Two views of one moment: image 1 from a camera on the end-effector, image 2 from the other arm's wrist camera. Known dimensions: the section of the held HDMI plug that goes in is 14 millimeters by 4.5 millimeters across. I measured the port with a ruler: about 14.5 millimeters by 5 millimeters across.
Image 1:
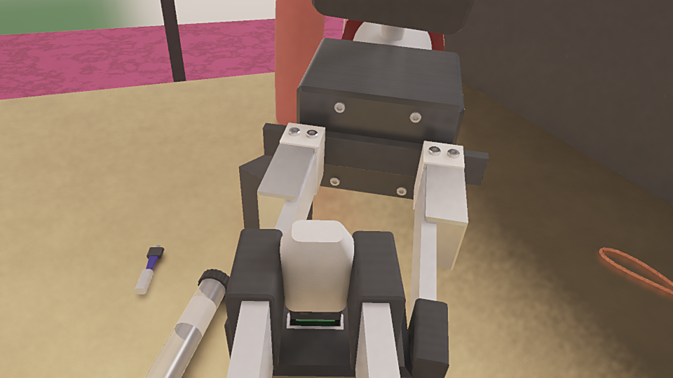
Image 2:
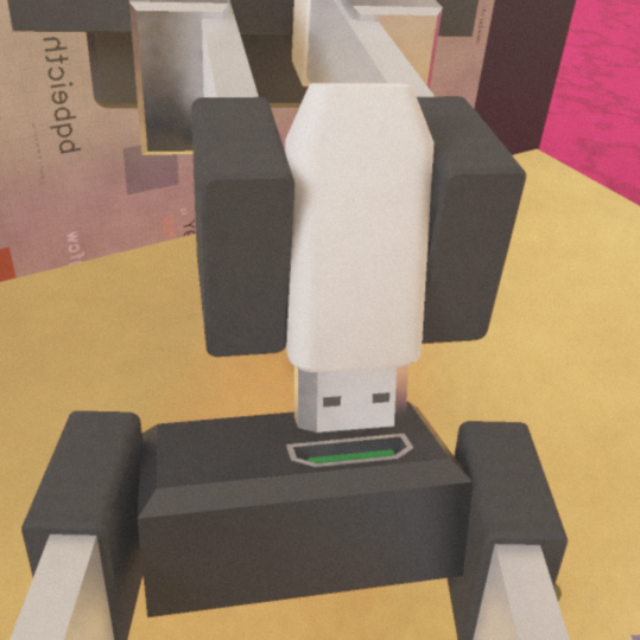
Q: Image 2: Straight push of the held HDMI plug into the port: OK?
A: Yes. It's lined up and straight, so slide it straight in.
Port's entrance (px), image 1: [315, 317]
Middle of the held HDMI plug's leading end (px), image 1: [315, 312]
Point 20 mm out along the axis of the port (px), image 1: [316, 288]
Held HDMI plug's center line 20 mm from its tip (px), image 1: [316, 278]
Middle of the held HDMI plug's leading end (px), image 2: [351, 422]
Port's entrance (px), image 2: [351, 450]
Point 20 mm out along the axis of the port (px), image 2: [352, 302]
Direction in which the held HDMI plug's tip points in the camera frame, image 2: [-0.01, 0.93, 0.36]
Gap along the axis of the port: 4.1 mm
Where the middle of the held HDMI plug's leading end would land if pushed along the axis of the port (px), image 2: [351, 450]
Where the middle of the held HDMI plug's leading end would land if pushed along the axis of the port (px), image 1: [315, 317]
